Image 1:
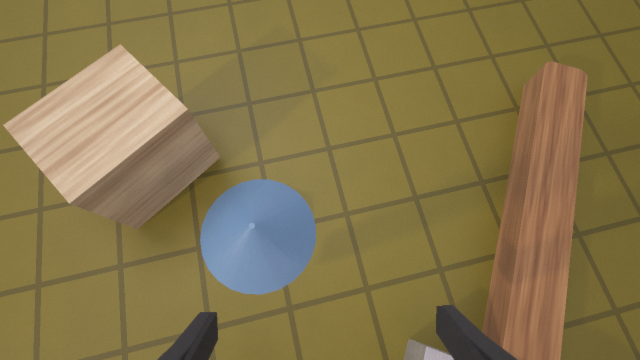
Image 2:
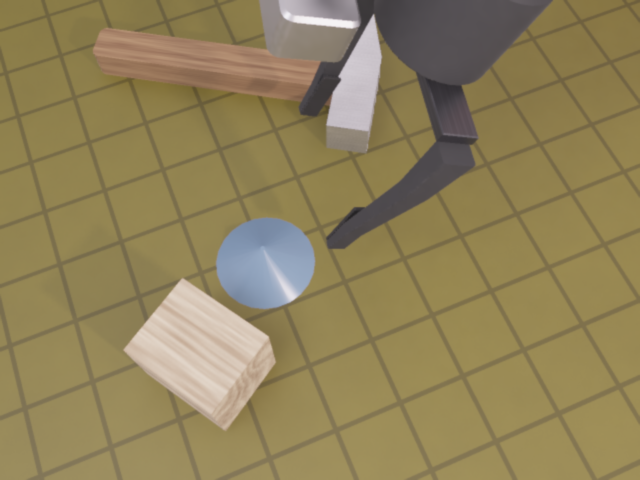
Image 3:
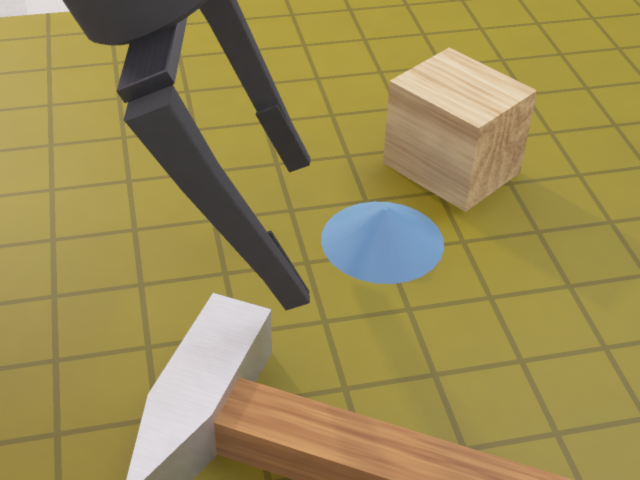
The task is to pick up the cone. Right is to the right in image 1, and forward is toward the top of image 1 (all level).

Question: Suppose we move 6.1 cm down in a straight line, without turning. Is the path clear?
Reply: No.
